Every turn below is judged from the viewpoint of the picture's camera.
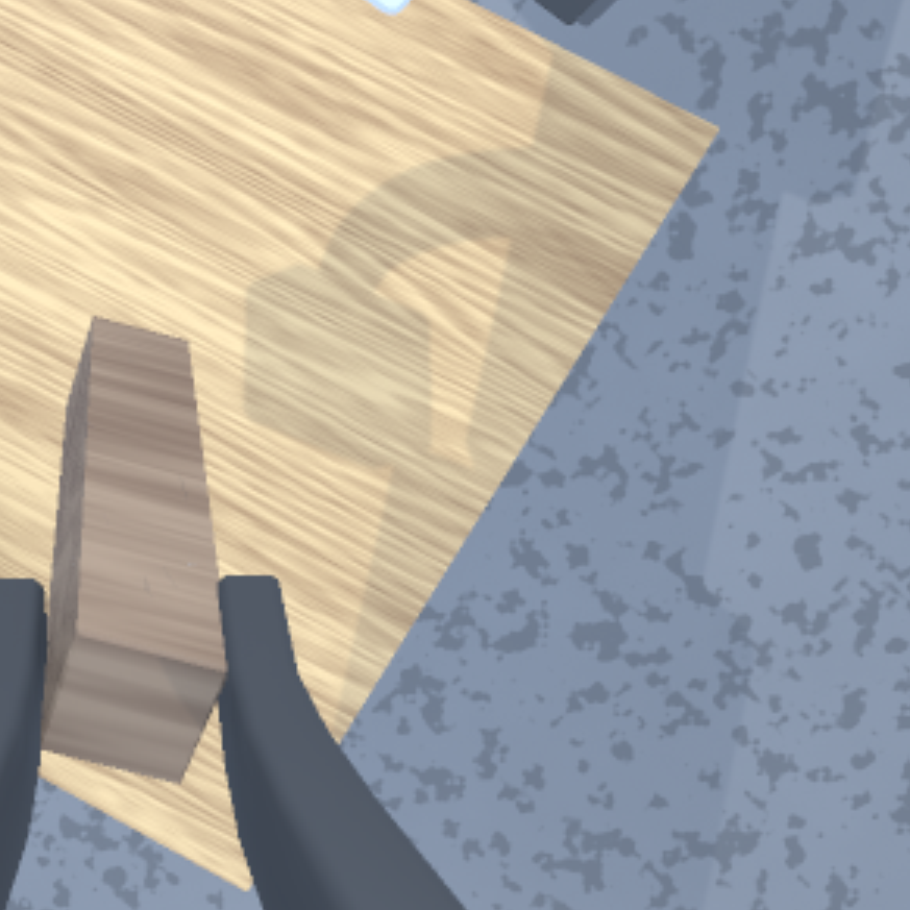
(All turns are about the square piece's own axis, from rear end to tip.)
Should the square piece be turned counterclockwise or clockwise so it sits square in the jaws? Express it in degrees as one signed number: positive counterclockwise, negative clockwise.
18
